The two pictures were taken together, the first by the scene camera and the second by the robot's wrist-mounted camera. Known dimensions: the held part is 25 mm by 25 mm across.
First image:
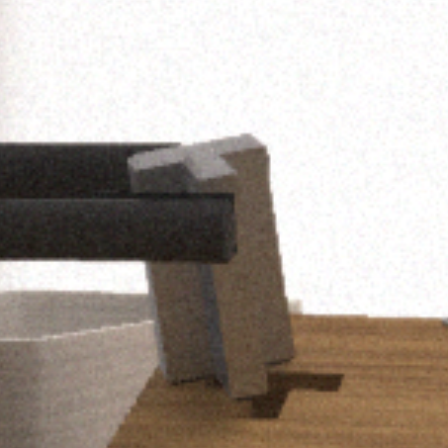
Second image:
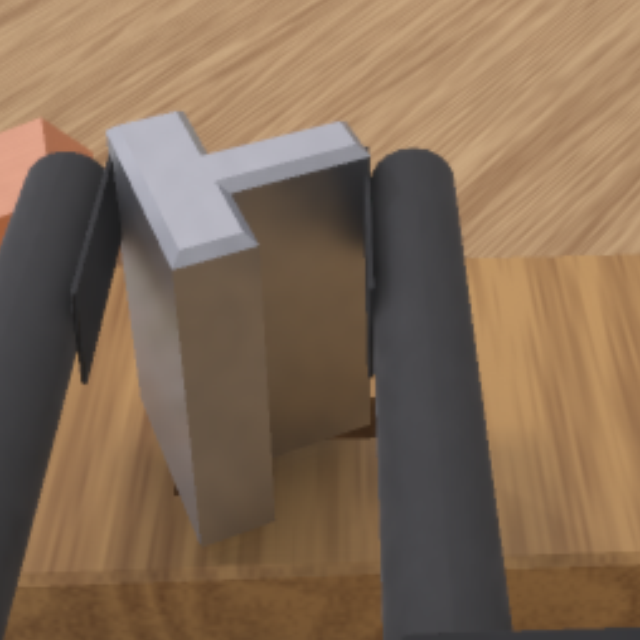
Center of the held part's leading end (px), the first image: (237, 381)
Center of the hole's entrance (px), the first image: (267, 395)
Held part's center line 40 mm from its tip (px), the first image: (206, 178)
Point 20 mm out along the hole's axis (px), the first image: (264, 293)
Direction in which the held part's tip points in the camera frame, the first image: [0.15, 0.96, 0.26]
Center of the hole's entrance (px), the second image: (284, 420)
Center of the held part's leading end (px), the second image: (267, 442)
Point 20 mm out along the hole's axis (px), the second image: (277, 294)
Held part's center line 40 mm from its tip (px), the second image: (252, 189)
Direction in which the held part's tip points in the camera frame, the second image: [-0.03, 0.83, 0.56]
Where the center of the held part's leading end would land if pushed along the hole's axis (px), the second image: (268, 454)
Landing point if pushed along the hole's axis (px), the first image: (237, 390)
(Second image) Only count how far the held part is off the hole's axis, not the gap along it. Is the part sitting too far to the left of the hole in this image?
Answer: Yes
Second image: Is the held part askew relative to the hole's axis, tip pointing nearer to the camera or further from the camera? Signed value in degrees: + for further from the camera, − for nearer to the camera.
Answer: 6
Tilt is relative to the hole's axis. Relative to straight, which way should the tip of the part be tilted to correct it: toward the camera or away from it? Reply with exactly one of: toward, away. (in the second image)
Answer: toward
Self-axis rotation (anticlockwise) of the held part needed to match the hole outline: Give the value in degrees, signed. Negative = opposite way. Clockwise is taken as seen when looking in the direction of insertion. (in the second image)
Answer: -22
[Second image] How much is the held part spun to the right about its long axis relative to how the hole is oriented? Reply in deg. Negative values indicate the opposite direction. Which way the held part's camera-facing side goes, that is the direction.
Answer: 22
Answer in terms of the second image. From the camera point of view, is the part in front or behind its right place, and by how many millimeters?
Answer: In front, 6 mm
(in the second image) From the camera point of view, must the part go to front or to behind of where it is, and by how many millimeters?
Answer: To behind, 6 mm
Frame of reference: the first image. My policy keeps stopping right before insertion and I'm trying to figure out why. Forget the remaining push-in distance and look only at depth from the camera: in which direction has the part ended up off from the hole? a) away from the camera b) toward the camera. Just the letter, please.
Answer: a
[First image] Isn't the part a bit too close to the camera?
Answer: No
